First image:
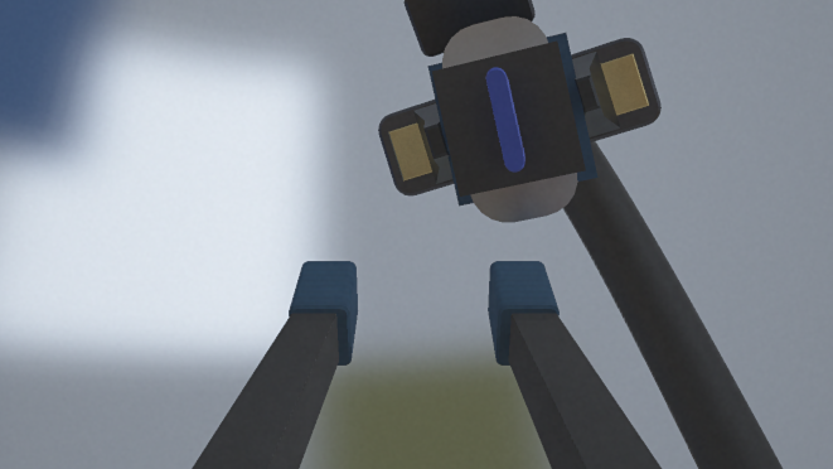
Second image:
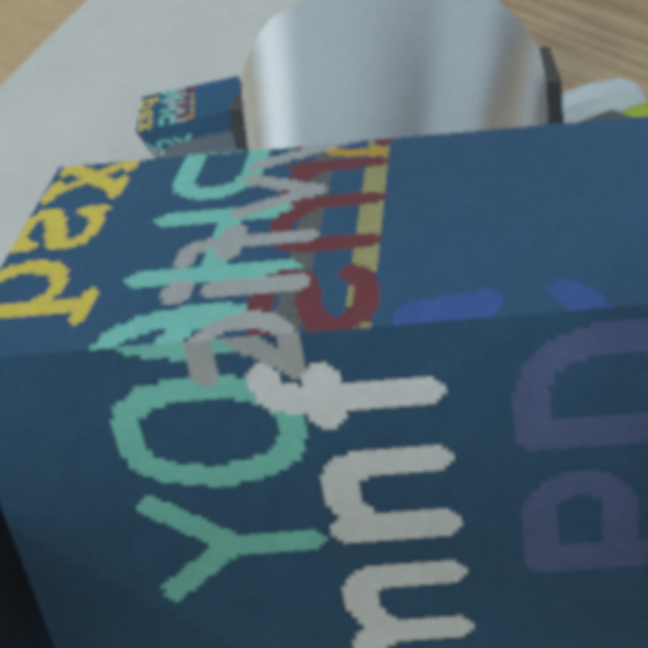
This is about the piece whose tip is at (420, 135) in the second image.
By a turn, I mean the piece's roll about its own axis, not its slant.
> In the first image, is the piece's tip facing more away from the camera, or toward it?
toward
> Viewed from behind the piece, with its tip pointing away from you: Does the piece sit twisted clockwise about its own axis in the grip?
no
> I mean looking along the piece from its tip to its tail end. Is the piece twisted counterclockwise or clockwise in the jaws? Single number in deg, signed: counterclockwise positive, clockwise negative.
-4.8
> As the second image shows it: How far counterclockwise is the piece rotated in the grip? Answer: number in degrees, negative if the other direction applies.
4.8
